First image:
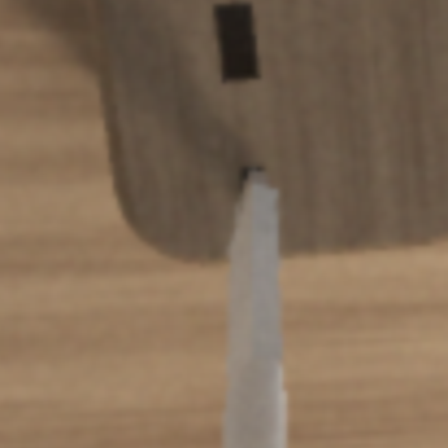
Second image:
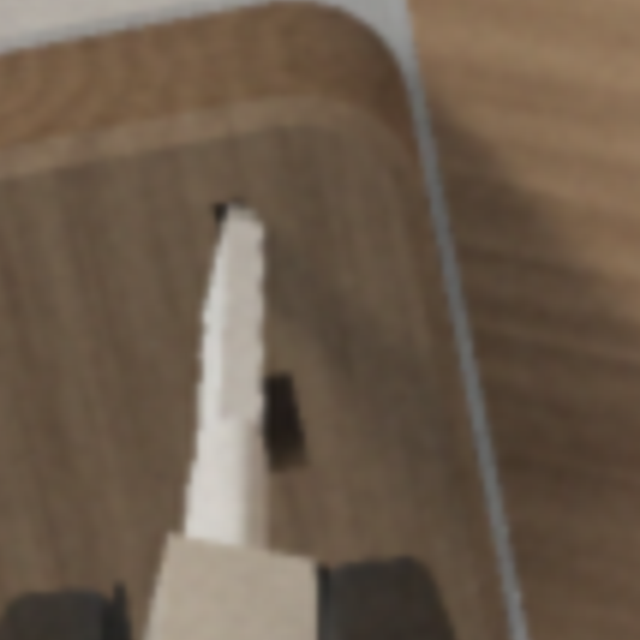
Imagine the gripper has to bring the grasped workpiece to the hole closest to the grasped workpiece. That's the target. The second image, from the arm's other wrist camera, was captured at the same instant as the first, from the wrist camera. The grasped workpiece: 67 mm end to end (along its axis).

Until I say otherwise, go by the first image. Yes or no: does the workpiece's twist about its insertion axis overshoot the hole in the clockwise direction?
Yes

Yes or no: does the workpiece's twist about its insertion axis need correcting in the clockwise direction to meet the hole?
No
